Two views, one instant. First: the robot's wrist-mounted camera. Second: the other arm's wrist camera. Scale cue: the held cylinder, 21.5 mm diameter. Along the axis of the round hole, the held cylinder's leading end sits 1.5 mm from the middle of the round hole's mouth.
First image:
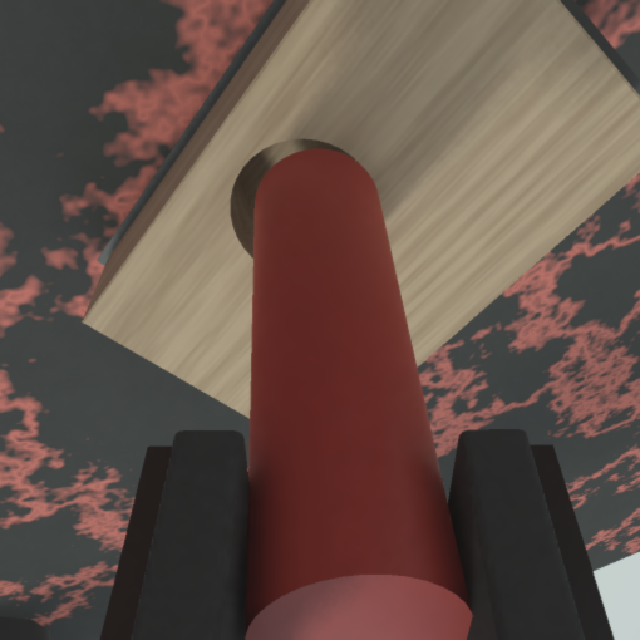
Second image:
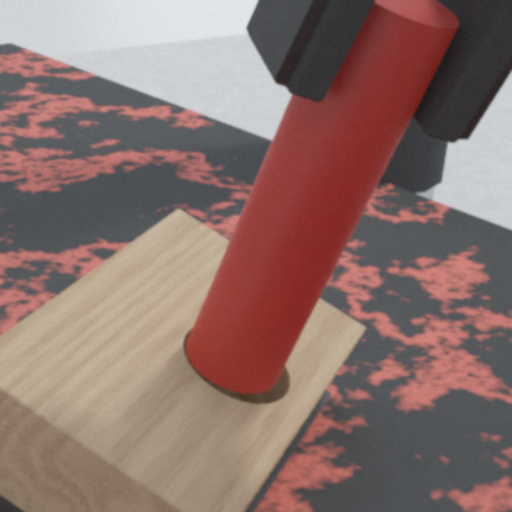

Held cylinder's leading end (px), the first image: [317, 211]
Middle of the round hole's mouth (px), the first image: [304, 214]
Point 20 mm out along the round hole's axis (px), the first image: [302, 275]
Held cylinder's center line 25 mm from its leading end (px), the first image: [325, 294]
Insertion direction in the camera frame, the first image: [-0.02, -0.71, 0.71]
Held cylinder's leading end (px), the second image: [232, 359]
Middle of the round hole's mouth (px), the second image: [237, 362]
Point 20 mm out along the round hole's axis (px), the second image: [276, 293]
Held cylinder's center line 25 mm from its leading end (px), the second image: [275, 268]
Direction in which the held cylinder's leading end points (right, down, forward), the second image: [-0.34, 0.74, 0.58]
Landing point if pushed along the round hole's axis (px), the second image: [229, 364]
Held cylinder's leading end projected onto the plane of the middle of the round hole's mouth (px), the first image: [317, 207]
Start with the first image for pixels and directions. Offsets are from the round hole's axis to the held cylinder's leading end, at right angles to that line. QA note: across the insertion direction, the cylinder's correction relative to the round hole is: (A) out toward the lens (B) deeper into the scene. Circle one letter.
B
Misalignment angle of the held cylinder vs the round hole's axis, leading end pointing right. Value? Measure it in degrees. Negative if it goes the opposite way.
-3
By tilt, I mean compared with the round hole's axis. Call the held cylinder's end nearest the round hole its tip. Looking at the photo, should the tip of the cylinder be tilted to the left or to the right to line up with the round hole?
To the right.
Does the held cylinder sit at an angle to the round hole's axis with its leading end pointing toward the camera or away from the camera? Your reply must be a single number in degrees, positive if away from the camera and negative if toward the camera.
-1
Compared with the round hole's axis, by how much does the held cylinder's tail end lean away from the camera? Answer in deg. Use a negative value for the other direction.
1
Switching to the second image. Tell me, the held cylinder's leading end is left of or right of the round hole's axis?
Left
